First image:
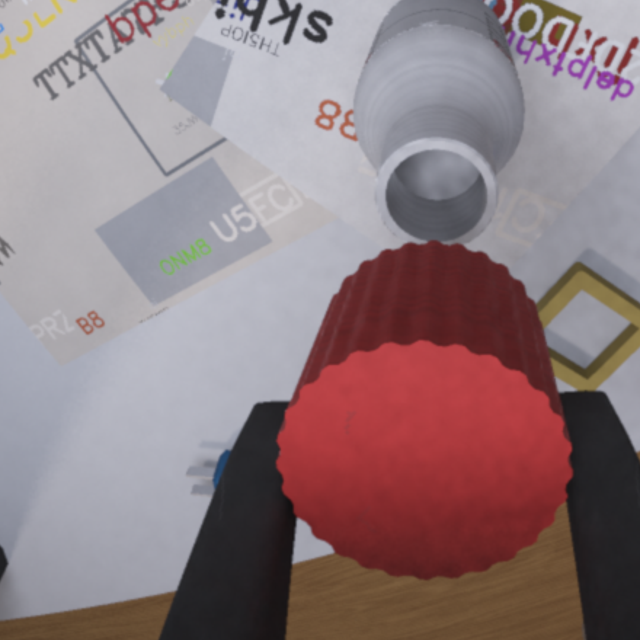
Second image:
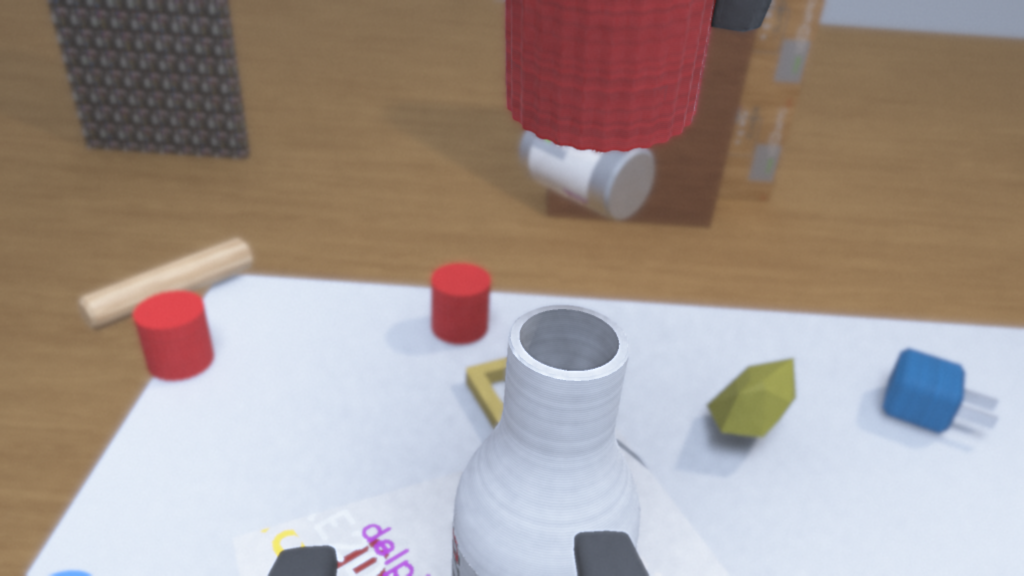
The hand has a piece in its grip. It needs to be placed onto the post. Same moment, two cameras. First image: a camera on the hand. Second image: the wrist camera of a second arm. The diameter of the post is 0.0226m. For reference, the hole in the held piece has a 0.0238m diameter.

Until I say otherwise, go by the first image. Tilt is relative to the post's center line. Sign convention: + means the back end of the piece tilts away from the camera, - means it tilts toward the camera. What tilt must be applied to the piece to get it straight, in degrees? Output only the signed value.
+9.9
